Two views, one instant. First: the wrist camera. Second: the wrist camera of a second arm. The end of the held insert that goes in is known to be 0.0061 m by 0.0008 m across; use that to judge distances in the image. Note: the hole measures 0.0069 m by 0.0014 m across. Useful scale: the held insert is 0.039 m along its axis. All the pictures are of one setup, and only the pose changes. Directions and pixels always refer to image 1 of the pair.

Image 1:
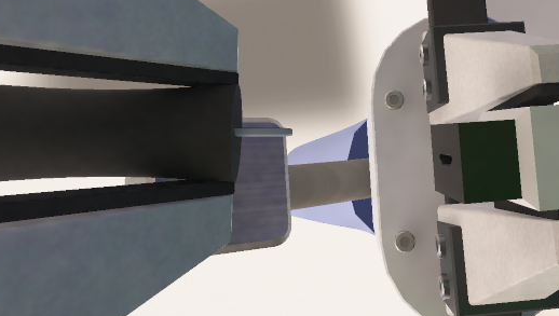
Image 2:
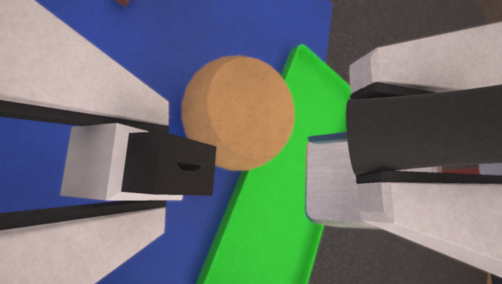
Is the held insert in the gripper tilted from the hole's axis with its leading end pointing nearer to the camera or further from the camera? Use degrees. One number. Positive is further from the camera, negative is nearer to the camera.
+1
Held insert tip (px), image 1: (292, 132)
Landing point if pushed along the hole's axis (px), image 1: (453, 121)
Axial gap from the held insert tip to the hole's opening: 21 mm

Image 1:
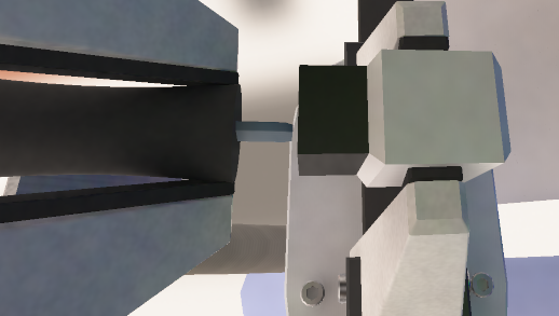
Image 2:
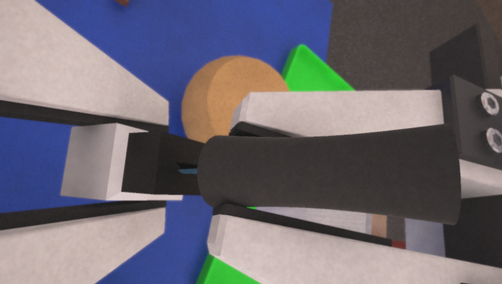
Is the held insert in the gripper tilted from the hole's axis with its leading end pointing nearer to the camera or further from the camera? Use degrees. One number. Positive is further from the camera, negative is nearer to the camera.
+3
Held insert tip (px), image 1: (292, 134)
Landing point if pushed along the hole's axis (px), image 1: (299, 134)
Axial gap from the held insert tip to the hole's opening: 1 mm

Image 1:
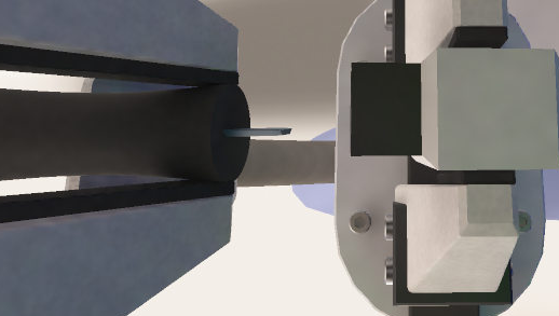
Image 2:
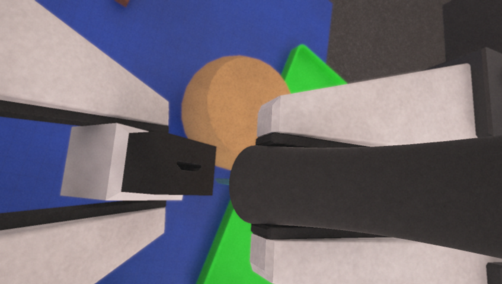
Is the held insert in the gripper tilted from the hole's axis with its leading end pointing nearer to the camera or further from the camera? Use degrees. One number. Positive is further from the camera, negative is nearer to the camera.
-10
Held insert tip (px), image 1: (286, 131)
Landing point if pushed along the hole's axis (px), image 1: (350, 131)
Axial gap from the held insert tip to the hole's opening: 8 mm

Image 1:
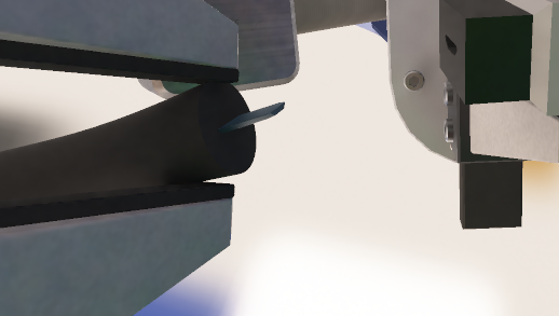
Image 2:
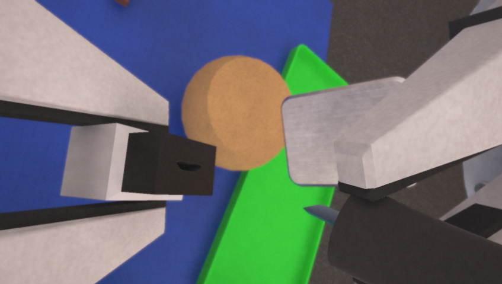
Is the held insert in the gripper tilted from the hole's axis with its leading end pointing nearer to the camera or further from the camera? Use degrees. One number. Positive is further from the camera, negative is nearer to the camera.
-16
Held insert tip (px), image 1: (278, 109)
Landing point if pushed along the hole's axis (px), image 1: (457, 97)
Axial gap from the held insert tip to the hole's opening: 22 mm

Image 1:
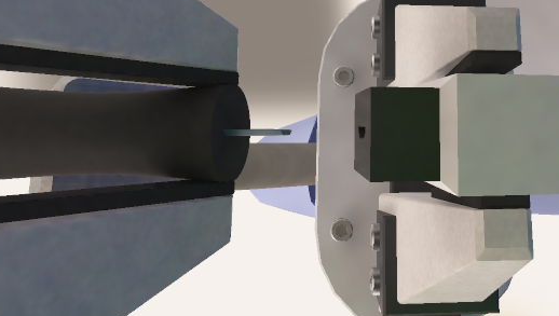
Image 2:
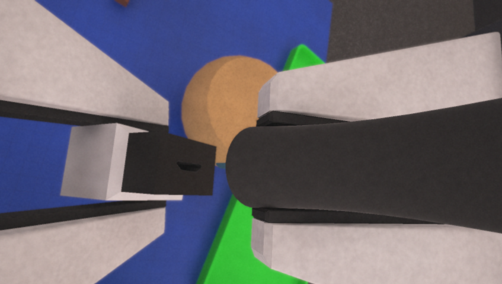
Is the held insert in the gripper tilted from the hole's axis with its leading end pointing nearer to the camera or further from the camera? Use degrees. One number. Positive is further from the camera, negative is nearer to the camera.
-15
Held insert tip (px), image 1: (286, 132)
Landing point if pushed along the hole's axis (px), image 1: (360, 132)
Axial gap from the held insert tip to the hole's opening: 9 mm

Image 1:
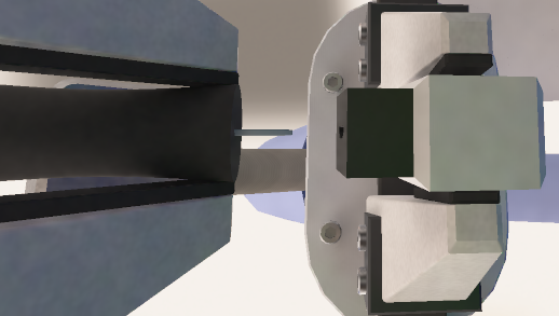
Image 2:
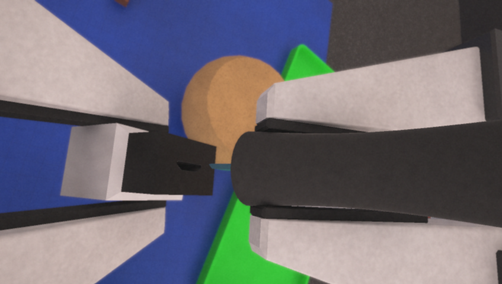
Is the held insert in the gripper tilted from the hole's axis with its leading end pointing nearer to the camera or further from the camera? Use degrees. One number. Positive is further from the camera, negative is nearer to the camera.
0
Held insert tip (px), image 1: (292, 132)
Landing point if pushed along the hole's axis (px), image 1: (341, 132)
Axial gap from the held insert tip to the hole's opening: 6 mm
